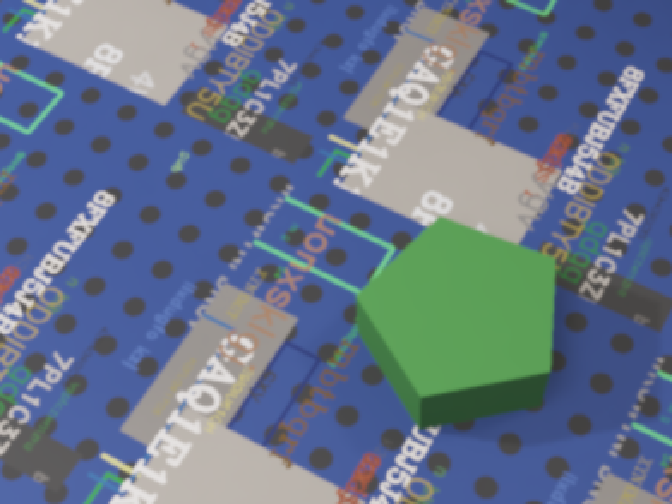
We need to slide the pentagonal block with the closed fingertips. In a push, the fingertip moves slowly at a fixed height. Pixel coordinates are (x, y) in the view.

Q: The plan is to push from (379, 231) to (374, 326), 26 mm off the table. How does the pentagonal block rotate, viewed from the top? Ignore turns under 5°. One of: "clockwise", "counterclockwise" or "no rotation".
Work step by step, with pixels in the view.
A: In the view, it goes mostly down.
The center of mass is at (462, 324). Projected to the push's height, it's at (463, 311).
The push's line passes left of the center of mass.
Pushing down, left of the center of mass, turns it counterclockwise.
Answer: counterclockwise
